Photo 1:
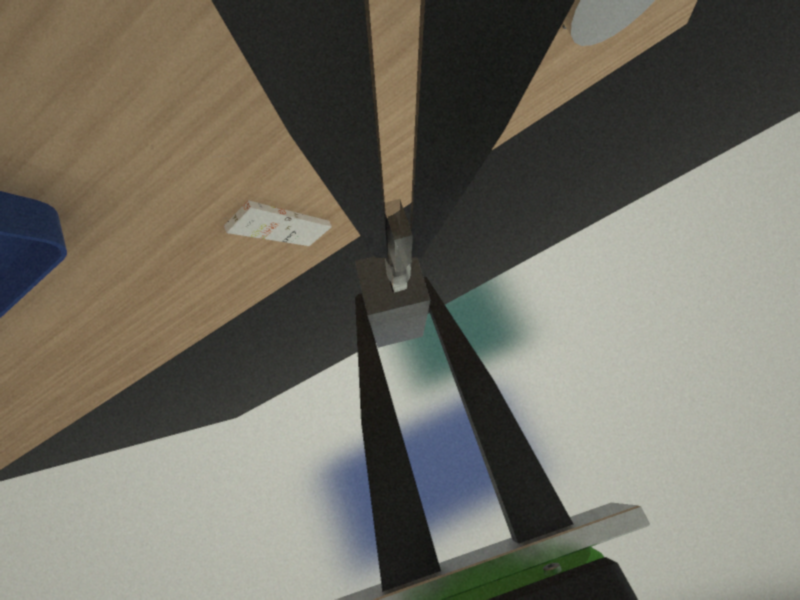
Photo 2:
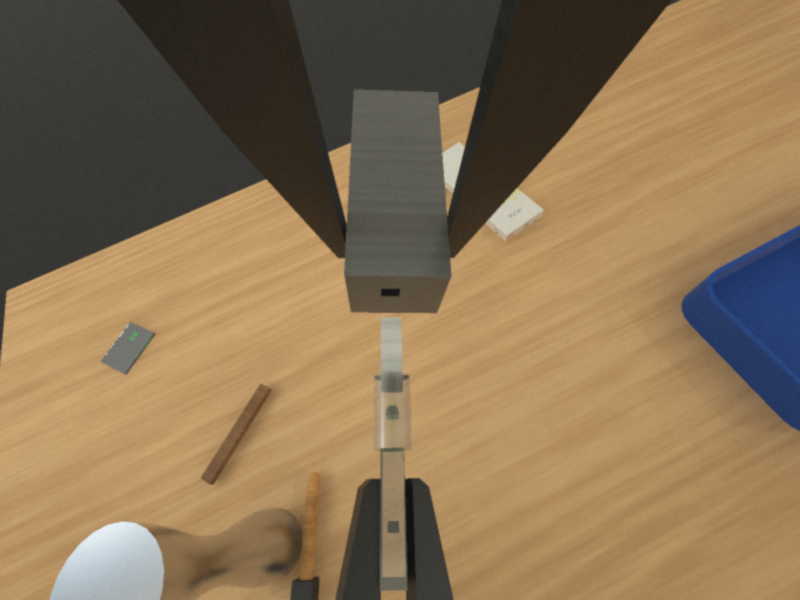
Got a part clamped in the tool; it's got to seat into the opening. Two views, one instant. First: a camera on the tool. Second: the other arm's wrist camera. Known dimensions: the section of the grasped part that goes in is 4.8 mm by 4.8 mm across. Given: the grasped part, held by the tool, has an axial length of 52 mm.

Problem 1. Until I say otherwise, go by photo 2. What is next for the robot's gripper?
Swing the part's rear end 2° away from the viewer, pivoting on its tip. Turn it 3° clockwise, as seen from its rear end. Shift the part 3.6 mm away from the viewer. Then guide it straight in.
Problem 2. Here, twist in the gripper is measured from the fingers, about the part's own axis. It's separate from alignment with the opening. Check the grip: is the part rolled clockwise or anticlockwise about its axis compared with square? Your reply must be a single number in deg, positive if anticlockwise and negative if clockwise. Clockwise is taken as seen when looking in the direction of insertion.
16
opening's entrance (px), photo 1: (397, 285)
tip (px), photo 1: (398, 285)
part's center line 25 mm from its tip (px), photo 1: (398, 260)
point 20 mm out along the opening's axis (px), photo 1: (396, 265)
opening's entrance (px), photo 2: (390, 292)
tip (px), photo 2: (391, 321)
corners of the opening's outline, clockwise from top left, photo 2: (380, 288), (400, 288), (399, 296), (380, 296)
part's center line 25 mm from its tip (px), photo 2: (392, 428)
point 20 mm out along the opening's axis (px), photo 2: (390, 367)
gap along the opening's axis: 9.4 mm
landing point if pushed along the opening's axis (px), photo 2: (391, 286)
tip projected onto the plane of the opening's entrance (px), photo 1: (399, 293)
